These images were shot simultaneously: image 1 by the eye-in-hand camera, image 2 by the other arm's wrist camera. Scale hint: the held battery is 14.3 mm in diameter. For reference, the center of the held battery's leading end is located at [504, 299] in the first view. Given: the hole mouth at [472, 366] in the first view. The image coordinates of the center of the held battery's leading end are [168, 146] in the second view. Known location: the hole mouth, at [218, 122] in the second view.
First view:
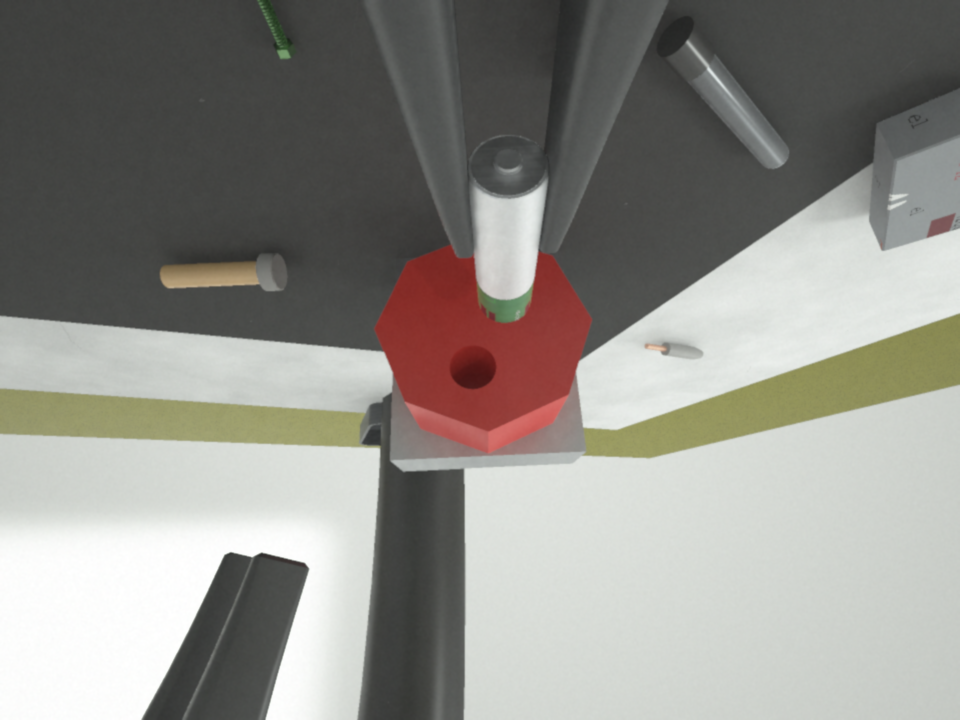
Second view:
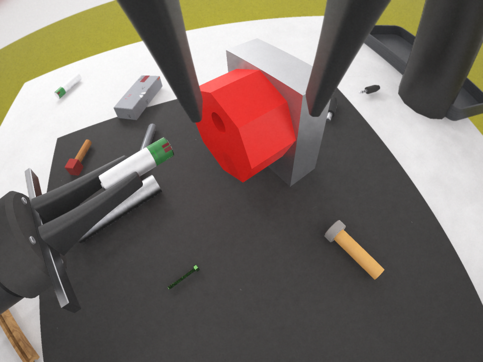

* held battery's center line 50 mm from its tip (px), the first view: [508, 164]
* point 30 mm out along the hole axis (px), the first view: [469, 328]
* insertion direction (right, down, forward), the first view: [0.01, 0.37, 0.93]
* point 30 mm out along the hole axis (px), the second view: [179, 144]
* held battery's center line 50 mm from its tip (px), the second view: [103, 185]
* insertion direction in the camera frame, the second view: [0.79, -0.52, 0.32]
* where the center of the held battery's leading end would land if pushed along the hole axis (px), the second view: [211, 122]
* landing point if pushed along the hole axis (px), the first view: [500, 348]
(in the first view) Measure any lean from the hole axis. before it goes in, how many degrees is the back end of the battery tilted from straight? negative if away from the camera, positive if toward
+1.6°
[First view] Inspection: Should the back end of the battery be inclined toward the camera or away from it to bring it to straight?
The back end should be inclined 1.6° away from the camera.
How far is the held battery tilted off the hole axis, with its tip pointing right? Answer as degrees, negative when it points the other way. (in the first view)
1.4
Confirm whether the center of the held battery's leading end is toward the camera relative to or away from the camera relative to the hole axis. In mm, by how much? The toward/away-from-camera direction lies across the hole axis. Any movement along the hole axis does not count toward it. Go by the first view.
away, 6.7 mm
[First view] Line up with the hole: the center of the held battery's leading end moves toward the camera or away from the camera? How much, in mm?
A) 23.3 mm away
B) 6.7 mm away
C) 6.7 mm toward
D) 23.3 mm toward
C
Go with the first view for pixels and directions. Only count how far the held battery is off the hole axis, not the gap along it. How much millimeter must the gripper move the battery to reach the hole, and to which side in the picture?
9.6 mm to the left
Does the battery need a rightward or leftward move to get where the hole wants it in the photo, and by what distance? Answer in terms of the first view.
Leftward, 9.6 mm
